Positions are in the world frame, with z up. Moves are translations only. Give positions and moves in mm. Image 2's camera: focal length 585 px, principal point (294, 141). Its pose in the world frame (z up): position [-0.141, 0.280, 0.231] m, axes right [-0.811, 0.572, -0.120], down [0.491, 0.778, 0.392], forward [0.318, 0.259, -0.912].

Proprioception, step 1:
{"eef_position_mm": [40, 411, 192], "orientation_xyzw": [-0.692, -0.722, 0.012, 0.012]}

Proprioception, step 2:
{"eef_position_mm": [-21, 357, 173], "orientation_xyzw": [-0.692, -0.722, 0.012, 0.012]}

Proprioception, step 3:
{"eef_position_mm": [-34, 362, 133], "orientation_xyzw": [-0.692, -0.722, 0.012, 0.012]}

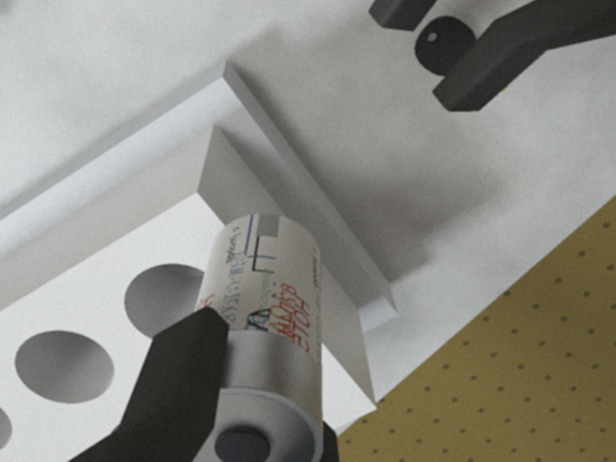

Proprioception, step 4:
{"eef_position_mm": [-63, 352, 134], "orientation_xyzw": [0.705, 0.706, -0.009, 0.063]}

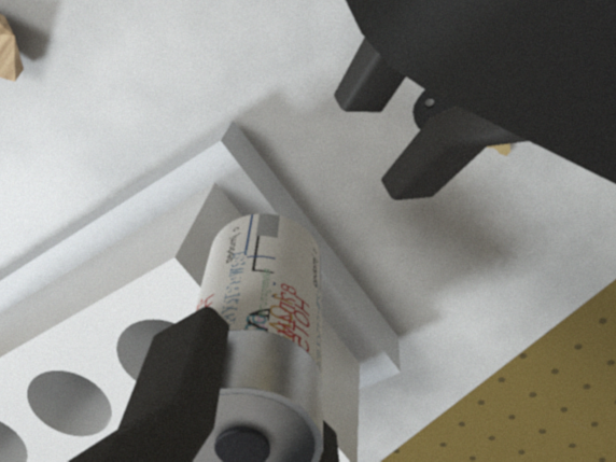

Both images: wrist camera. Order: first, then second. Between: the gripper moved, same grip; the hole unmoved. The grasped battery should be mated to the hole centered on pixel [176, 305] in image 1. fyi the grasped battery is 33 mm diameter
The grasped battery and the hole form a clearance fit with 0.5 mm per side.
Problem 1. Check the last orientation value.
[0.705, 0.706, -0.009, 0.063]

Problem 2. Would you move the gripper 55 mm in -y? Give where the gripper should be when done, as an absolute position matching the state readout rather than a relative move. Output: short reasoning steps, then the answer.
Now at [-63, 352, 134]
Move by [0, -55, 0]
x: -63 + 0 = -63
y: 352 - 55 = 297
z: 134 + 0 = 134
Final answer: [-63, 297, 134]
